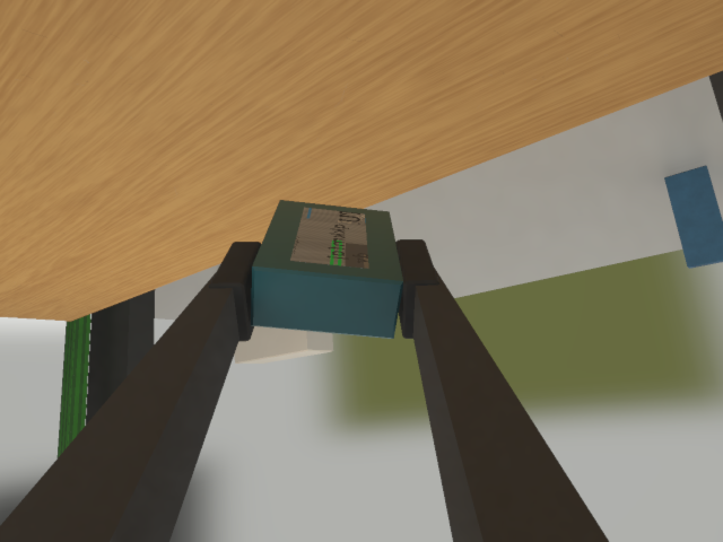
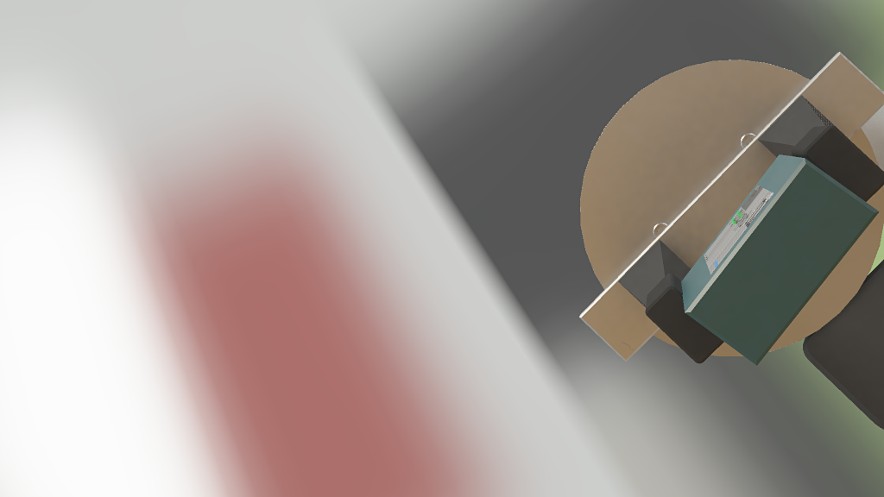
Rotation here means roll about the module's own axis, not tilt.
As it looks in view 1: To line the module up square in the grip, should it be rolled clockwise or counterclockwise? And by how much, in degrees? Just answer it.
counterclockwise, 7°
